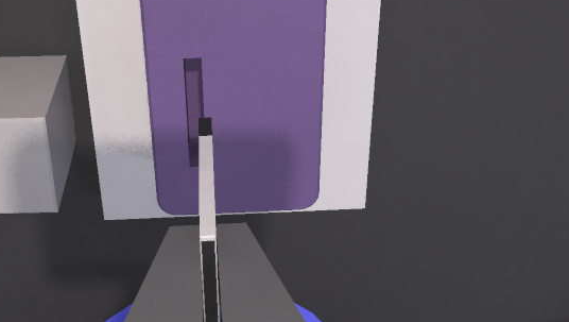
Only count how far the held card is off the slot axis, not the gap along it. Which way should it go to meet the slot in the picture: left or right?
Left
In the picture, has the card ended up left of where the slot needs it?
No
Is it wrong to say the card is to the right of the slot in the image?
No
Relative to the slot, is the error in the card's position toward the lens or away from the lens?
Toward the lens
